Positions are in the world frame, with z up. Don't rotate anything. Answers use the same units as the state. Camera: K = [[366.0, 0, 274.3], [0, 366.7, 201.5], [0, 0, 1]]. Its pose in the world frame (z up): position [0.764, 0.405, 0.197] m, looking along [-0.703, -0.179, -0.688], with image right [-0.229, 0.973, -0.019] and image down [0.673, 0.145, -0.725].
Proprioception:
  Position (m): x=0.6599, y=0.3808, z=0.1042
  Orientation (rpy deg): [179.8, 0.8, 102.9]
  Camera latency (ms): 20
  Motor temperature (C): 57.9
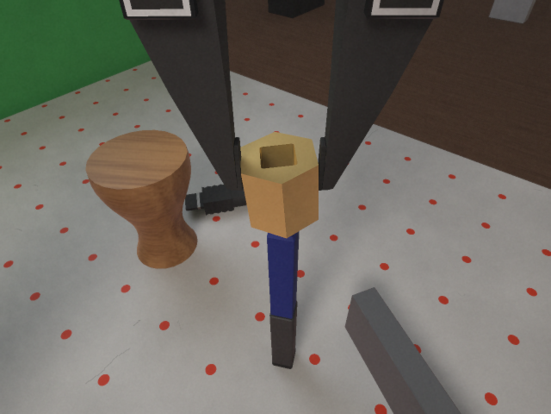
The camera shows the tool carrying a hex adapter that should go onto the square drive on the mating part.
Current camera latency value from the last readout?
20 ms

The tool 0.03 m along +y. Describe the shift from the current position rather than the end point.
x=0.0000, y=0.0300, z=0.0000
